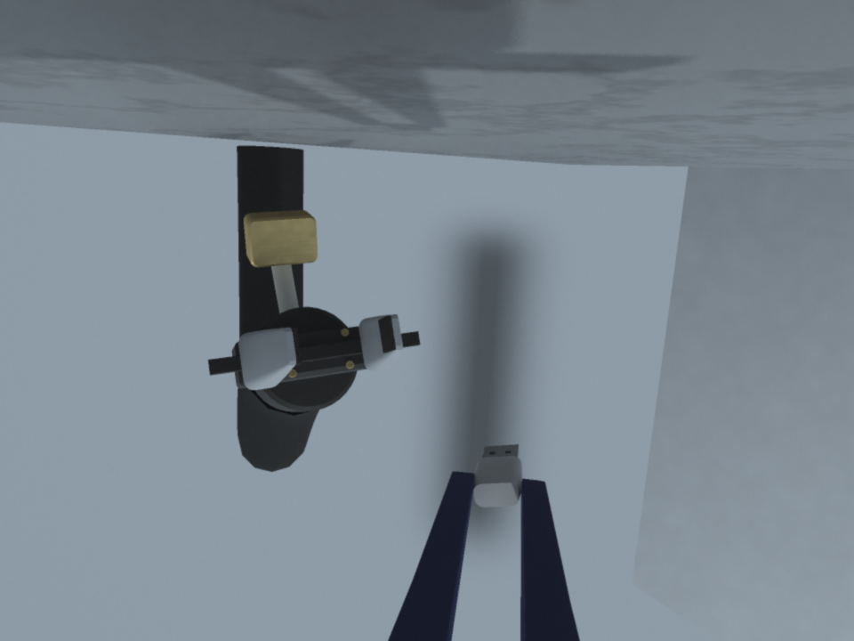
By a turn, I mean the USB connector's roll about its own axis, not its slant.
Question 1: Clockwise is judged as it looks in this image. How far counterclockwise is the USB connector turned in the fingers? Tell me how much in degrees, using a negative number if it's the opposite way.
11
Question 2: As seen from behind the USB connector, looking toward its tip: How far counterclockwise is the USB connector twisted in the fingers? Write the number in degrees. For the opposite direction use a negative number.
11
